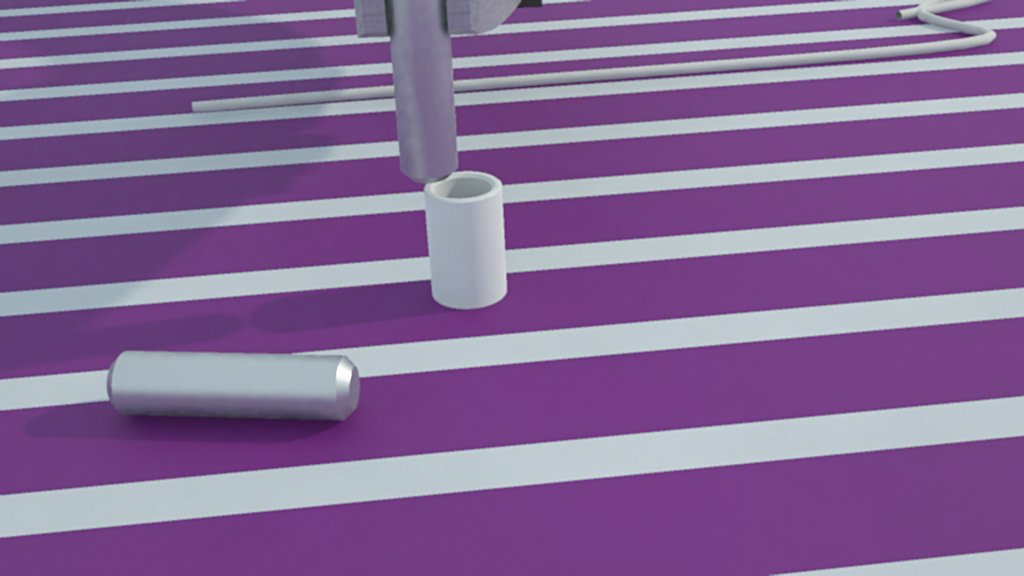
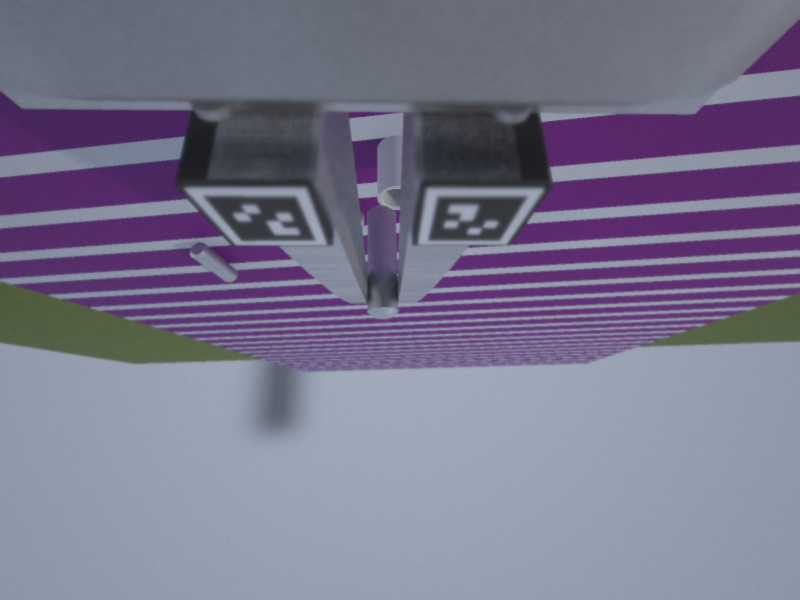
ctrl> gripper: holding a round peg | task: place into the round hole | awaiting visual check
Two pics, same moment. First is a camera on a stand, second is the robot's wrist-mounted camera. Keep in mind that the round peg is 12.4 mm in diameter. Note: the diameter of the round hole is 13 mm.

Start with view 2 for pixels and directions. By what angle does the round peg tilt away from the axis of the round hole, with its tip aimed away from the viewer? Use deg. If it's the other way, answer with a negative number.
-1
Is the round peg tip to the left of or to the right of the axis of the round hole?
Left
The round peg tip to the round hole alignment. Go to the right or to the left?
Right
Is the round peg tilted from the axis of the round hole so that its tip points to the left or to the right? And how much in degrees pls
1° left
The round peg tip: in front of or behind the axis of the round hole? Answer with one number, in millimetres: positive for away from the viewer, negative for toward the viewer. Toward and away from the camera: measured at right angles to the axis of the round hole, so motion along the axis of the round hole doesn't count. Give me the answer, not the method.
2.9
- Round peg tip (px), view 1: (430, 175)
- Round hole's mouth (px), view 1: (462, 185)
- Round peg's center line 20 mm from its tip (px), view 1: (423, 87)
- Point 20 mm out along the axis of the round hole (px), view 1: (457, 98)
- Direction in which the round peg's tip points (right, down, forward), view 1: [0.03, 0.87, 0.48]
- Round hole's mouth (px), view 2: (396, 199)
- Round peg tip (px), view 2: (381, 210)
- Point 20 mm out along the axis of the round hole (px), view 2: (397, 240)
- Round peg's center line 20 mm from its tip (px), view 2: (382, 252)
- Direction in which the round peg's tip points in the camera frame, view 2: [-0.03, -0.96, 0.29]
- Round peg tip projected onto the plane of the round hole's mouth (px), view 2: (381, 203)
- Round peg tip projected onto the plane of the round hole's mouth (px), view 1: (431, 191)
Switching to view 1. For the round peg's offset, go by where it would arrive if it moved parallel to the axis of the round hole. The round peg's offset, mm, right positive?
-7.0 mm
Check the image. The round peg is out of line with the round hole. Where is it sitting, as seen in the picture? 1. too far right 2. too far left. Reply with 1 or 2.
2
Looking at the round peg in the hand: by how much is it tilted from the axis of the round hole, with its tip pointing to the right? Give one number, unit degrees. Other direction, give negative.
-1
